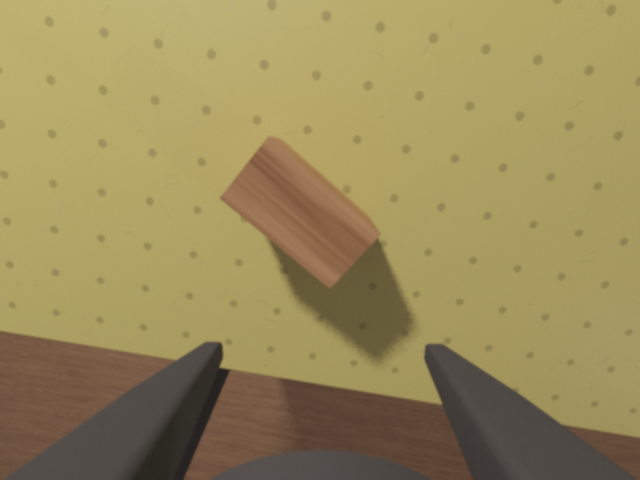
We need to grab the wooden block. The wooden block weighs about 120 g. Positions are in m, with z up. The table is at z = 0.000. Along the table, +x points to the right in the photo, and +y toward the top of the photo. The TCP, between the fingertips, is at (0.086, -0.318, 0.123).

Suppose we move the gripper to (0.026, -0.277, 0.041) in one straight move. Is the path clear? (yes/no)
no

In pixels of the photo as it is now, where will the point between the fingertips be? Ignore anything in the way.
(224, 210)

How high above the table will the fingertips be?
0.041 m

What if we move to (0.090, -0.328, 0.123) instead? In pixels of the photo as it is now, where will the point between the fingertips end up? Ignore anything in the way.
(334, 373)

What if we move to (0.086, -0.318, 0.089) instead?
(323, 311)

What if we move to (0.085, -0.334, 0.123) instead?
(320, 386)
